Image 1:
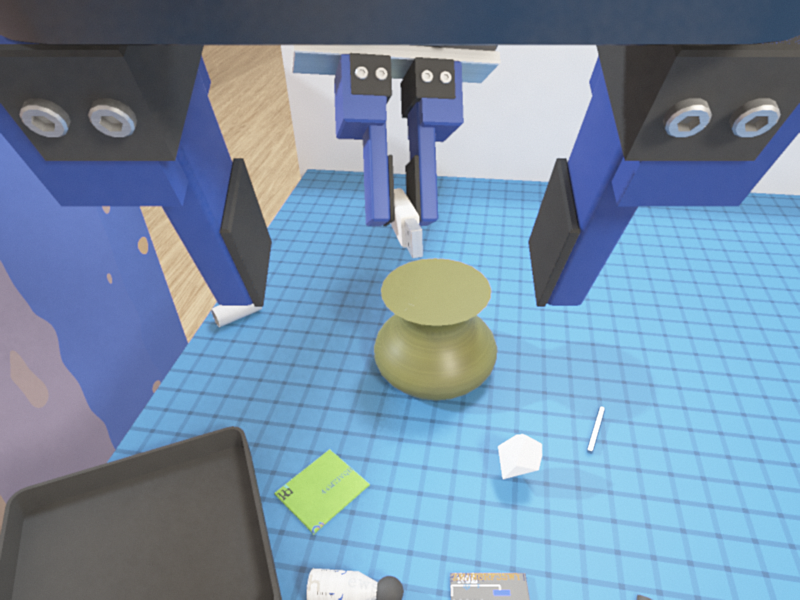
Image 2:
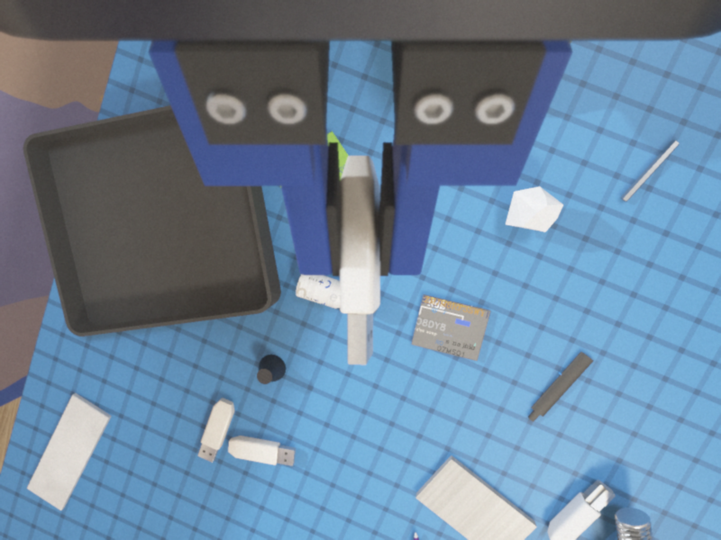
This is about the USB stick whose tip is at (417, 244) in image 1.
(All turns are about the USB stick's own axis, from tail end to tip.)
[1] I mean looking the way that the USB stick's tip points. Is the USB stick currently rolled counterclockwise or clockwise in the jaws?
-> clockwise
